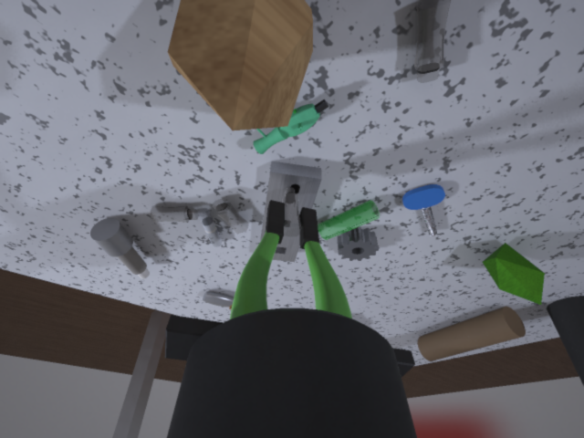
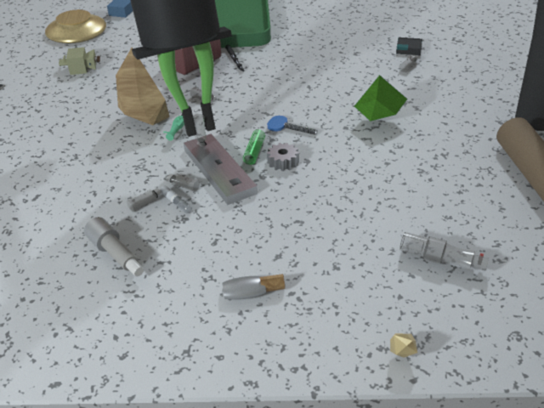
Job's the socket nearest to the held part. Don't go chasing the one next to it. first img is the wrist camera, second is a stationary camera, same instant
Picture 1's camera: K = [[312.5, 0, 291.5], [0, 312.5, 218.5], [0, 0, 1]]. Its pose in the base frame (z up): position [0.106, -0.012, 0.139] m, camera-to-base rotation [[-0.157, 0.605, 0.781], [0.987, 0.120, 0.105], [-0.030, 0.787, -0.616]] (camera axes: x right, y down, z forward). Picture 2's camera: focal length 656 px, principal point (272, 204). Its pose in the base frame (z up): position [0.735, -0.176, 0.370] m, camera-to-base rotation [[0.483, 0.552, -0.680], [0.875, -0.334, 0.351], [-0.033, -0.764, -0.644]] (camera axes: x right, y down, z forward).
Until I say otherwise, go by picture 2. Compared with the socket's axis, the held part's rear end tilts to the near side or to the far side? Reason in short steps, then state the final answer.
If it were straight, the held part would be seen about 56° from end-on
It's seen about 62° from end-on
Its rear end leans 62 - 56 = 6° to the far side, so its tip points to the near side
Answer: Far side

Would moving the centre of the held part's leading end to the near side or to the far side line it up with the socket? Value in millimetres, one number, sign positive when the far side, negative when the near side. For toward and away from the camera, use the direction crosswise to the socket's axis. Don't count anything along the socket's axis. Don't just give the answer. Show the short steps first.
Picture 2: tip at (201, 144), socket at (203, 143)
Picture 1: tip at (289, 192), socket at (294, 189)
Let g be the gap along the axis, d the offset away from picture 2's camera, and s the offset to the right in picture 2
s ≈ -1.7 mm
In picture 2 it looks -1.0 mm out along the axis: 0.83 g + 0.56 d = -1.0
In picture 1 it looks 2.0 mm out along the axis: 0.73 g - 0.6 d + 0.33 s = 2.0
Solving: g = 0.9 mm, d = -3.1 mm
Answer: 3.1
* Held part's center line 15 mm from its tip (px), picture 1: (290, 210)
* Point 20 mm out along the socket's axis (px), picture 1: (293, 215)
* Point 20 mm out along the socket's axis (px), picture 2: (201, 126)
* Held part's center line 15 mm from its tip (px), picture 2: (200, 130)
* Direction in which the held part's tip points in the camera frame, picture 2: [0.02, 0.83, 0.56]
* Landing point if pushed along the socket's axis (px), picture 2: (201, 145)
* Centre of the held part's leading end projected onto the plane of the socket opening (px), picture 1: (289, 191)

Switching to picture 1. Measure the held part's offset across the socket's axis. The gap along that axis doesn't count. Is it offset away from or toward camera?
Away

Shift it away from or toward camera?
Toward
